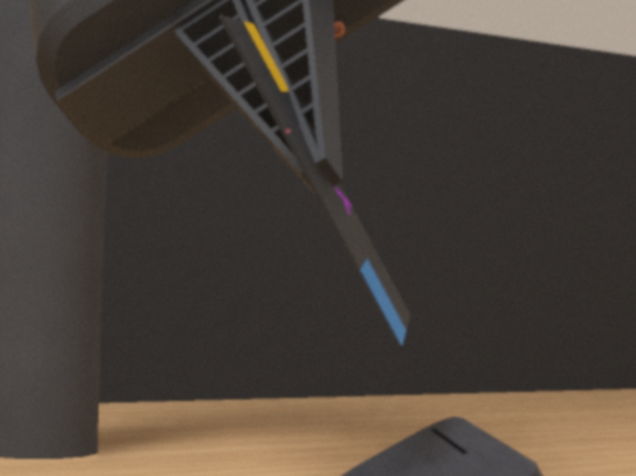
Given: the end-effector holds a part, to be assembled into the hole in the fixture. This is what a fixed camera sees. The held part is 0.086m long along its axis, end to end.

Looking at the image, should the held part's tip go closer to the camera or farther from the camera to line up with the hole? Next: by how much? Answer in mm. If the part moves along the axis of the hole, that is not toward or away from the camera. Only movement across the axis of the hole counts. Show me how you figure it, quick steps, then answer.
Tip at [405, 330], hole at [448, 440]
Gap along the axis ≈ 29.3 mm
Pushed straight in, it lands at [459, 432]
Its miss has a component of 1.6 px farther from the camera
Scale that way ≈ 0.7 px/mm
Offset = 1.6 / 0.7 = 2.3 mm
Answer: 2.3 mm closer
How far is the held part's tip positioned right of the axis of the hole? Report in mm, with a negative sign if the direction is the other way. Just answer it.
3.6
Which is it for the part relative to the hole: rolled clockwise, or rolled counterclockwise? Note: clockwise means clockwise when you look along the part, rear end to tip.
clockwise
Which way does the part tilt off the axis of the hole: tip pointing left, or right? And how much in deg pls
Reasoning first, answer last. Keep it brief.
Tip at [405, 330]
50 mm back along its center line: [308, 153]
If it were straight, that would be at [308, 153]
The difference has a component of 0.0 px right
At about 4.06 px/mm, that's 0.0 / 4.06 = 0.0 mm
Its rear end leans asin(0.0 / 50) = 0° that way
Answer: 0°
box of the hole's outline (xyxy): [430, 428, 467, 454]
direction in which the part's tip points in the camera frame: [0.47, 0.87, 0.16]
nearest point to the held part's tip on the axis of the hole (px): [392, 338]
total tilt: 0°
